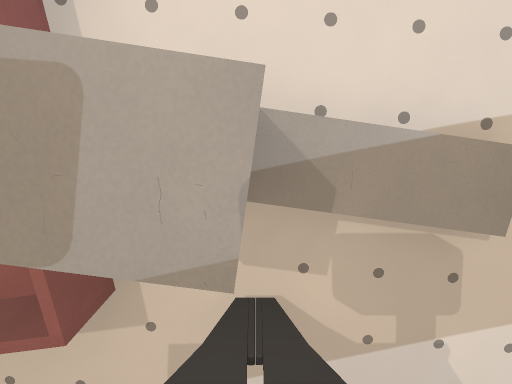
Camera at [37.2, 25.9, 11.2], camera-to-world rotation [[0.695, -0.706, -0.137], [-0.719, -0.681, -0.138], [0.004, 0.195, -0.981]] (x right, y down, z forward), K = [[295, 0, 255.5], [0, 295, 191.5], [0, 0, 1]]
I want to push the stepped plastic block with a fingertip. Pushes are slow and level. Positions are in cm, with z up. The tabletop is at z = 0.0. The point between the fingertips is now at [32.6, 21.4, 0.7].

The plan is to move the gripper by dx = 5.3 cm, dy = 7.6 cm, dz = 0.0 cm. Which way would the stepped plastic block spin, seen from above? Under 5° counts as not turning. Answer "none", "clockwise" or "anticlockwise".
clockwise
